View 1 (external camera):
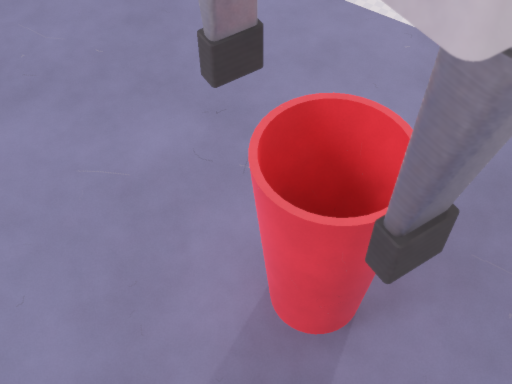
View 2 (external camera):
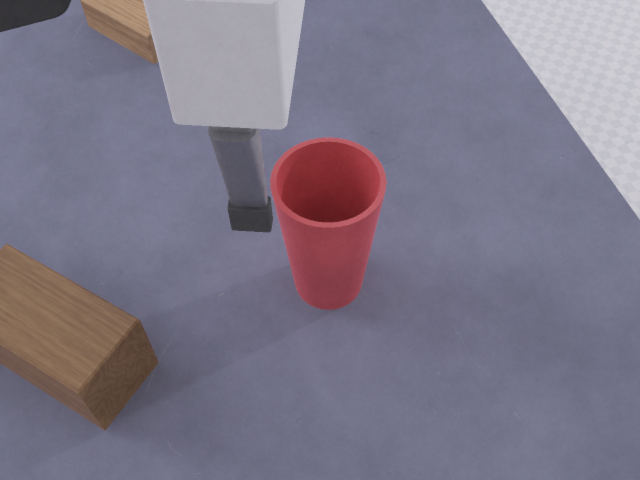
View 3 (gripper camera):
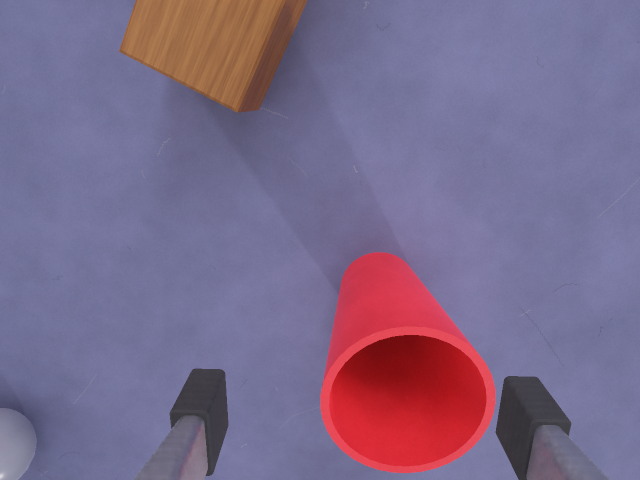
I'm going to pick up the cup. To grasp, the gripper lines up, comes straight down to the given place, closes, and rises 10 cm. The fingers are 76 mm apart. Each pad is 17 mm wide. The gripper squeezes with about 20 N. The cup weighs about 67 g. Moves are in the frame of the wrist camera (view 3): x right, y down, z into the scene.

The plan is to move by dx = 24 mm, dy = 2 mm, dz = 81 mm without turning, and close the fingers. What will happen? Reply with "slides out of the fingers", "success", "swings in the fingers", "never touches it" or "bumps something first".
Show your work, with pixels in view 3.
Open fingertips: (314, 340) and (479, 344)
Their height above the table: 77 mm
Way in: clear.
The fingers overlap it by 35 mm from their tips.
Width at the pads: 64 mm
Once gripped, the pads press on it head-on.
Weight: about 67 g
Center of mass: (389, 330), 7 mm horizontally from the middle of where it's gripped
The pads can hold that.
Answer: success

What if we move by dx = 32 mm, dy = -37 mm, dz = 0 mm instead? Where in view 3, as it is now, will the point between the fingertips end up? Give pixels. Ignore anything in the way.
(477, 270)
